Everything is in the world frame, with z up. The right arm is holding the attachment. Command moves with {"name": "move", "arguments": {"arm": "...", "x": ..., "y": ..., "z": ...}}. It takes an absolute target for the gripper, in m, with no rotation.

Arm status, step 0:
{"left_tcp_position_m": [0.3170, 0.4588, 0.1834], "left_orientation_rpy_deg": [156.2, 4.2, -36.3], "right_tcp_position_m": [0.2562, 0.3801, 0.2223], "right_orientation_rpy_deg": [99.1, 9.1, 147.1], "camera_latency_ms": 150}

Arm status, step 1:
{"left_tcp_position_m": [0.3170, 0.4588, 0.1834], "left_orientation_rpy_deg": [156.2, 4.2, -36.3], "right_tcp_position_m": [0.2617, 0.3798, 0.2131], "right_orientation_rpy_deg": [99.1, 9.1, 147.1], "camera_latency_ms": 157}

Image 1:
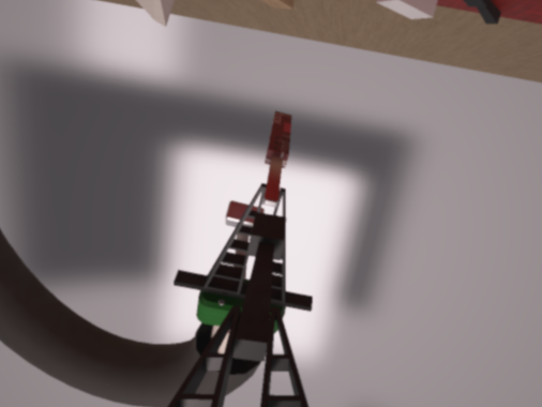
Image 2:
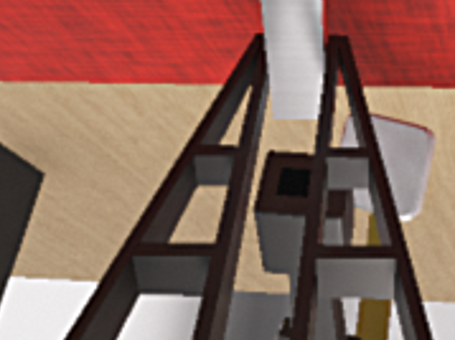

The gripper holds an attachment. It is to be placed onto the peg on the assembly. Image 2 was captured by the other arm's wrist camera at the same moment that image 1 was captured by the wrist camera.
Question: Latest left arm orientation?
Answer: [156.2, 4.2, -36.3]
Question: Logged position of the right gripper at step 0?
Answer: [0.2562, 0.3801, 0.2223]
